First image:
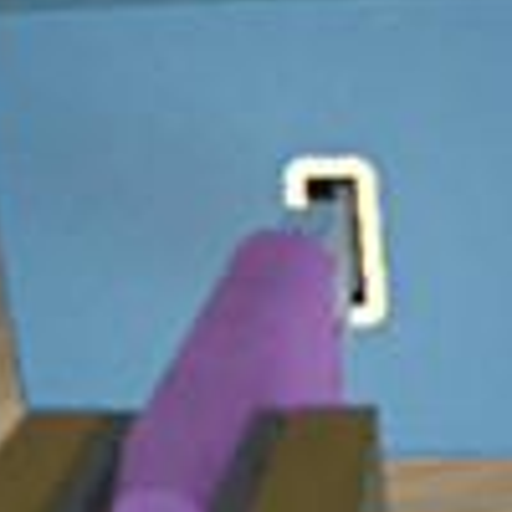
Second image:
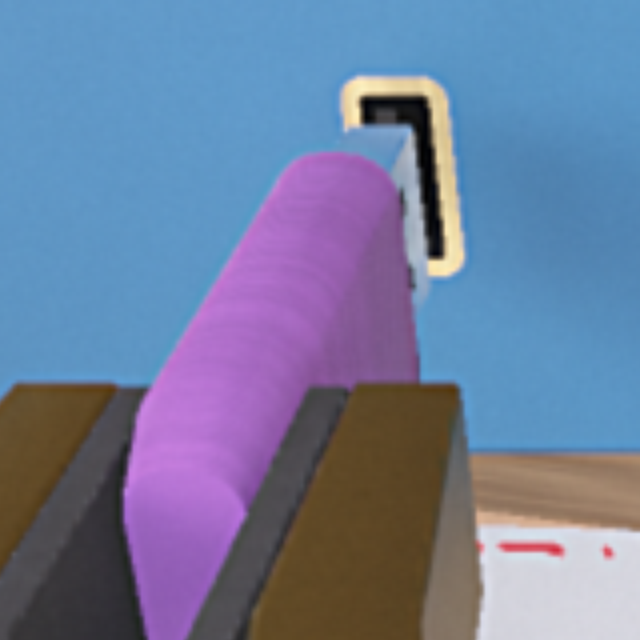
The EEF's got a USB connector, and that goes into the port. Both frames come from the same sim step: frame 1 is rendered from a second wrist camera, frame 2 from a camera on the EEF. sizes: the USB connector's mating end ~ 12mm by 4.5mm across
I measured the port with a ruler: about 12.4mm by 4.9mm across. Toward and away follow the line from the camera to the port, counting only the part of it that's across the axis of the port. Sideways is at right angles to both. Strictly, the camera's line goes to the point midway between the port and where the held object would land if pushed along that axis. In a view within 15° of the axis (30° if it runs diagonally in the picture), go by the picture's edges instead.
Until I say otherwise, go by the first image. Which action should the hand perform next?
It's lined up and straight, so push it straight in.

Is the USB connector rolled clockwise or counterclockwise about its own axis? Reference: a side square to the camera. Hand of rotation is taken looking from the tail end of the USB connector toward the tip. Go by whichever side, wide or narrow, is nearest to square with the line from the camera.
Counterclockwise
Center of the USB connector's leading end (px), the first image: (322, 270)
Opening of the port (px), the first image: (336, 242)
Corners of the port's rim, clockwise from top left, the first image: (300, 174), (358, 172), (370, 308), (314, 309)
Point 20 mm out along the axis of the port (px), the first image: (286, 344)
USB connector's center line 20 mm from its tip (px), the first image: (269, 379)
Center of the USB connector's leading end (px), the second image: (389, 208)
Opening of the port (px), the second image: (403, 178)
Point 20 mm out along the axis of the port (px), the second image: (343, 301)
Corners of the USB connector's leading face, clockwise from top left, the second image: (345, 124), (412, 124), (431, 289), (366, 289)
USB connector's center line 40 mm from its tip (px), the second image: (243, 503)
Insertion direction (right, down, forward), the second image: [0.00, -0.50, 0.86]
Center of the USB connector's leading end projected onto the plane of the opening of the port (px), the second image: (404, 176)
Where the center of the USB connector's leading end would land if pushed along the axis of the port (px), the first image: (335, 244)
